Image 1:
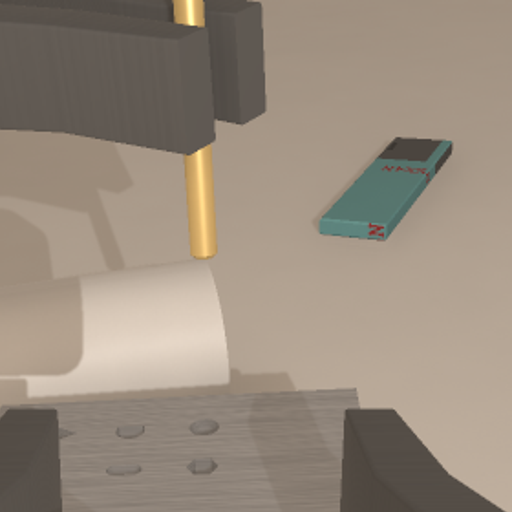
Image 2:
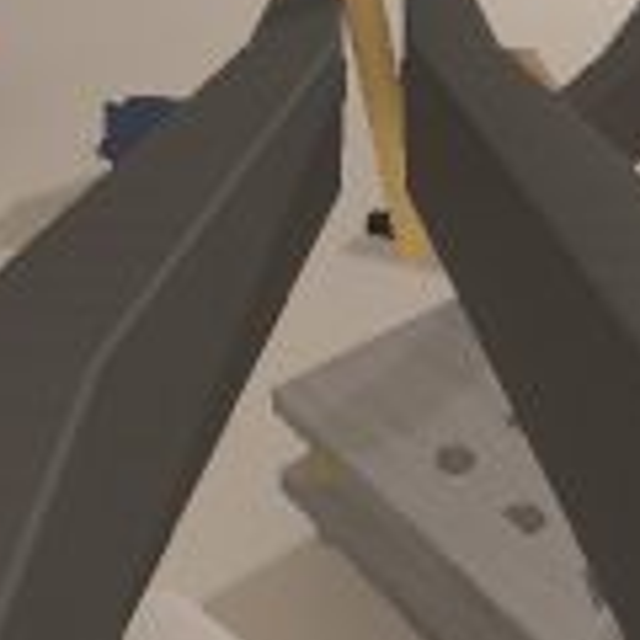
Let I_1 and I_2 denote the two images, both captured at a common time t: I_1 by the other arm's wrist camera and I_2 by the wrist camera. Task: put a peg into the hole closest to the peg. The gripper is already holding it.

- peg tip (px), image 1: [204, 257]
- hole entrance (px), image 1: [204, 427]
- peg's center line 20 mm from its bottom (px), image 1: [196, 141]
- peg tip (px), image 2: [416, 256]
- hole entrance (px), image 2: [454, 459]
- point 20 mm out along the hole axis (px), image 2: [449, 341]
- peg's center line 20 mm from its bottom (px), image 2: [389, 128]
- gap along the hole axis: 0.0337 m
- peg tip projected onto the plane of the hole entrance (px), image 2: [427, 460]
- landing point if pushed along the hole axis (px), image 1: [216, 418]

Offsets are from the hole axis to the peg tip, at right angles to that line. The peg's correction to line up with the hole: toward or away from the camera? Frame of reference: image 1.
Toward

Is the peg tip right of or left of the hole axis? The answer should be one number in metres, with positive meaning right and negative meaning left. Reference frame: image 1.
+0.0025

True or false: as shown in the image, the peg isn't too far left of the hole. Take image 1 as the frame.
True

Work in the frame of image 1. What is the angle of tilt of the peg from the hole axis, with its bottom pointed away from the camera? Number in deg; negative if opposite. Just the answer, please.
-9
